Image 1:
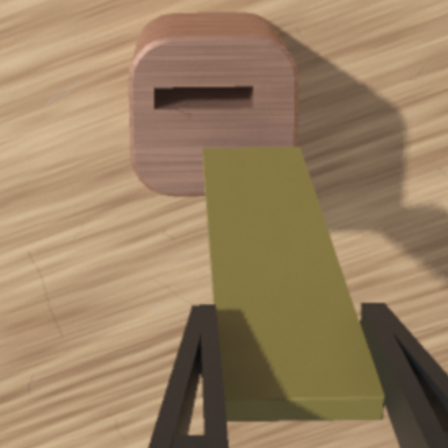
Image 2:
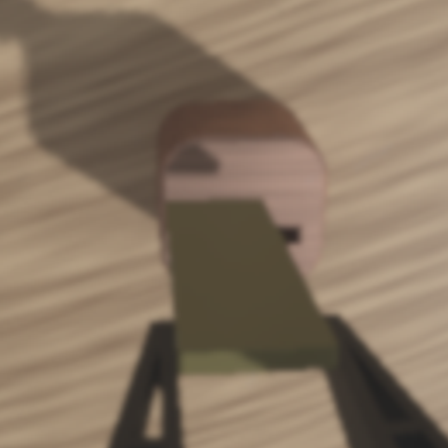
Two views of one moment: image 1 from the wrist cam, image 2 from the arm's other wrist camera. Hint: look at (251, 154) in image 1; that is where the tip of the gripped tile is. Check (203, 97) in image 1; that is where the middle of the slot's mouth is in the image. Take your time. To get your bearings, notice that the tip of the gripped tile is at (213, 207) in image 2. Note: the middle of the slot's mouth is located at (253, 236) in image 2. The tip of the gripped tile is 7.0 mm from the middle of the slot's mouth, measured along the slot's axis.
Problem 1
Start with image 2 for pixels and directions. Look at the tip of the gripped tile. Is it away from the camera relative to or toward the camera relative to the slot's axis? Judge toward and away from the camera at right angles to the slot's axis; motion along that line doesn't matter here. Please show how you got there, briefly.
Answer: Image 2: leading end at (213, 207), slot at (253, 236)
Image 1: leading end at (251, 154), slot at (203, 97)
Let g be the gap along the axis, d the offset away from image 2's camera, and s the offset to the right in image 2
s ≈ -6.0 mm
In image 2 it looks -7.8 mm out along the axis: 0.43 g + 0.9 d + 0.04 s = -7.8
In image 1 it looks 11.9 mm out along the axis: 0.27 g - 0.95 d + 0.17 s = 11.9
Solving: g = 6.8 mm, d = -11.7 mm
Answer: toward
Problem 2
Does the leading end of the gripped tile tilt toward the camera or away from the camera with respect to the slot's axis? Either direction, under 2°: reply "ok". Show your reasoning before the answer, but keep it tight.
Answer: If it were straight, the gripped tile would be seen about 23° from end-on
It's seen about 17° from end-on
Its rear end leans 23 - 17 = 6° toward the camera, so its leading end points away from the camera
Answer: away
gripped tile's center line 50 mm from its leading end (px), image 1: (284, 318)
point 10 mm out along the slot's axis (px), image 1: (205, 112)
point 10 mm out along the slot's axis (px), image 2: (260, 257)
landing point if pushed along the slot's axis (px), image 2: (210, 193)
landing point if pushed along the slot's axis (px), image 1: (248, 143)
